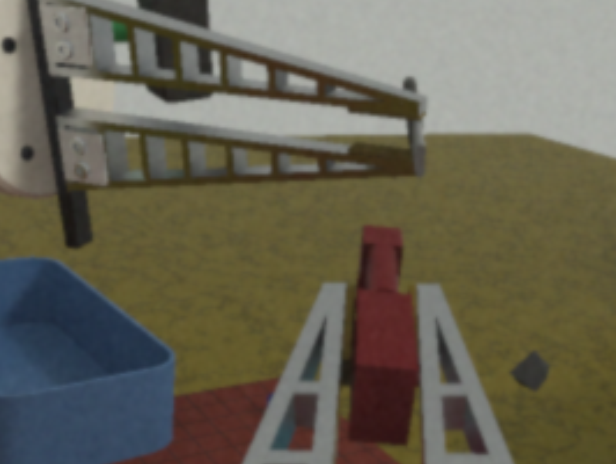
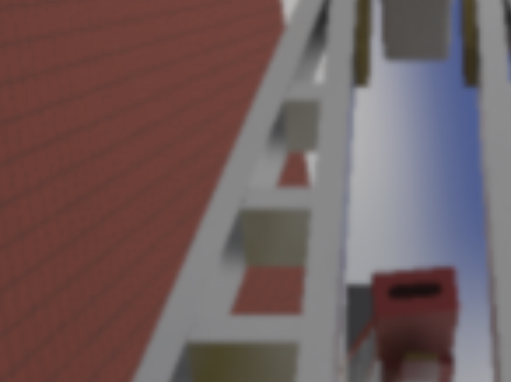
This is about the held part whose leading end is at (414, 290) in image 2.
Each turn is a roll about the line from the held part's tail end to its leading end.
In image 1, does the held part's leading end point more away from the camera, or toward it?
away

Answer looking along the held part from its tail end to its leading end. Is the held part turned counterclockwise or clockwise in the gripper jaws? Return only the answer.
clockwise
